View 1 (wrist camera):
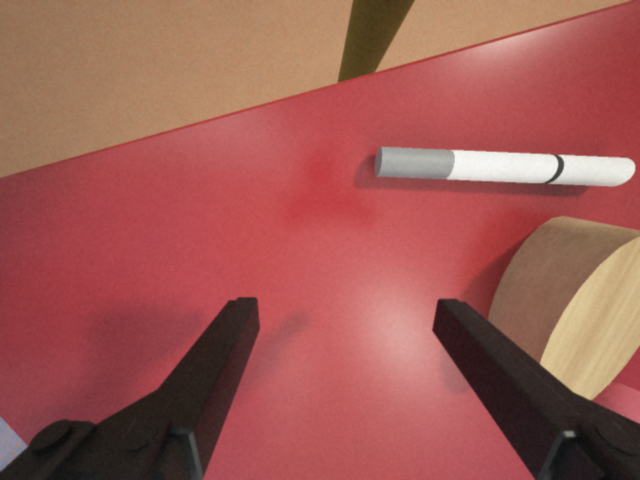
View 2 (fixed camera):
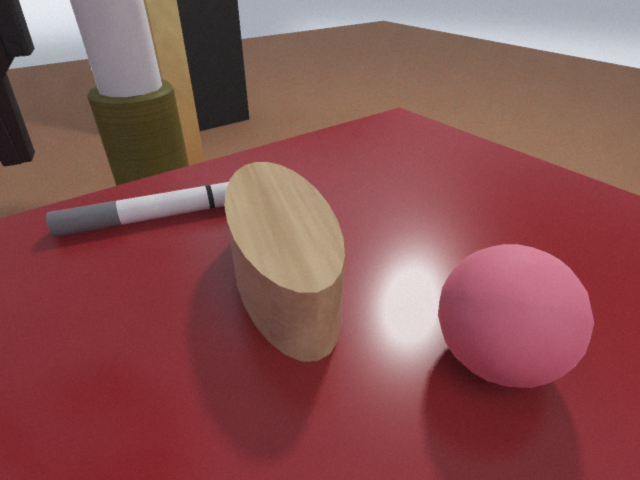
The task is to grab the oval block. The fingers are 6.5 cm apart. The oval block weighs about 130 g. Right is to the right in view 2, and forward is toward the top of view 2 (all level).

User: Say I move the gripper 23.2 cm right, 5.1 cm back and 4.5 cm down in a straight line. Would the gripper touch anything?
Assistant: Yes.
